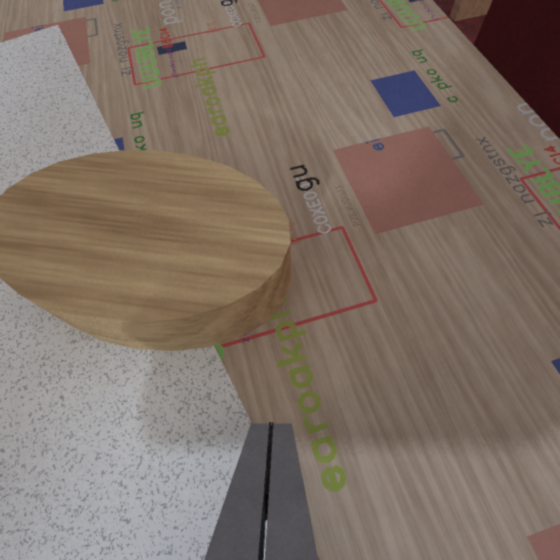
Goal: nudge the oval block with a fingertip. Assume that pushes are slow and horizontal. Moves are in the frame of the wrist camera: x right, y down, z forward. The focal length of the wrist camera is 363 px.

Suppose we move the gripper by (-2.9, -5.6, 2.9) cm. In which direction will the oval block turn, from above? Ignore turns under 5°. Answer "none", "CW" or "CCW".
CCW

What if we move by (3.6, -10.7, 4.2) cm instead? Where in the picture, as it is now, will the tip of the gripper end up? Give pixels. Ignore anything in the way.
(350, 171)

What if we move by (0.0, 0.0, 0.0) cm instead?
(272, 433)
